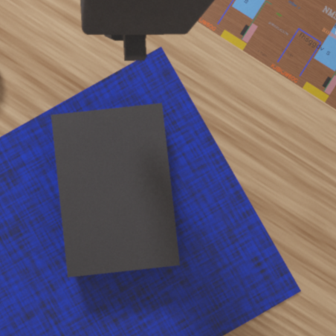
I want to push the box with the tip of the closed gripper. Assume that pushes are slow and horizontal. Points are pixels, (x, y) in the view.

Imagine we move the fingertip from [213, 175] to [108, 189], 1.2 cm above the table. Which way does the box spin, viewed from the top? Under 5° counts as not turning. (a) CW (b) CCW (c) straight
c

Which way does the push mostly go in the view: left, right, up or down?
left
